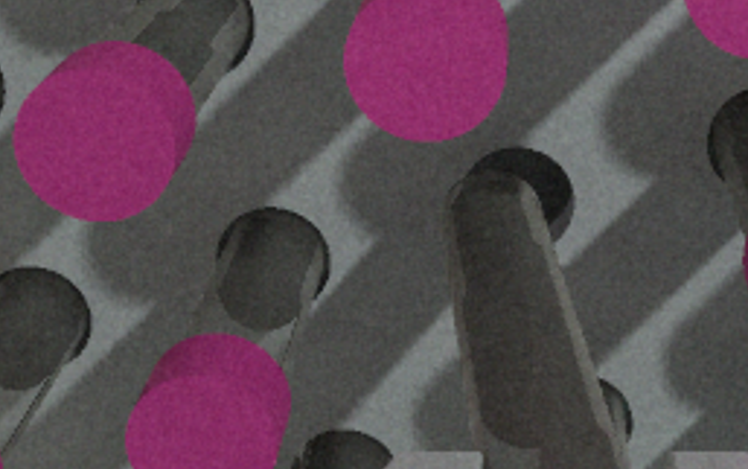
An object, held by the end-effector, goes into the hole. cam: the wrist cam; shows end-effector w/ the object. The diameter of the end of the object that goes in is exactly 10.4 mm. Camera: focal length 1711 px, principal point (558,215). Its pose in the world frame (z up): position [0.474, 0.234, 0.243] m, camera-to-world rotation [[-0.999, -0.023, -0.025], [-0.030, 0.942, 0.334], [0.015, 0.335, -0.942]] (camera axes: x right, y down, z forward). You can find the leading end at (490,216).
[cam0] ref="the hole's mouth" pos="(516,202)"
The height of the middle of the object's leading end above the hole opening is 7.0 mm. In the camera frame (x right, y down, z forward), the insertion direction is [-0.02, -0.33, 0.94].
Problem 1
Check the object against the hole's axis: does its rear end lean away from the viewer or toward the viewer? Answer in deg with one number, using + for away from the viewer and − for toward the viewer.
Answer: 0
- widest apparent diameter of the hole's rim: 115 px
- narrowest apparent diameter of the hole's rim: 108 px
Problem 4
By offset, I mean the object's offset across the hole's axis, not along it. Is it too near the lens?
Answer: Yes
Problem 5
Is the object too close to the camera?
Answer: Yes.
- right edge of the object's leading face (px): (536,216)
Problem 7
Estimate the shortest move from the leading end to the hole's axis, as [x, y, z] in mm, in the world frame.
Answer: [-2.7, 0.9, 0.0]
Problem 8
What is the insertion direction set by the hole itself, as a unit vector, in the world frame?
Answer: [0.00, 0.00, -1.00]
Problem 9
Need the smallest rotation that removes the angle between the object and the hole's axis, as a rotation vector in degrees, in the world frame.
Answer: [0, 6, 0]
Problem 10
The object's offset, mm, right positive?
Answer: -3 mm
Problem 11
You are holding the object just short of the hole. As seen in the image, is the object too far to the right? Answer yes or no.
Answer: No
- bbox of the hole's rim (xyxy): [459, 147, 574, 255]
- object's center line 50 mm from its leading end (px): (545,446)
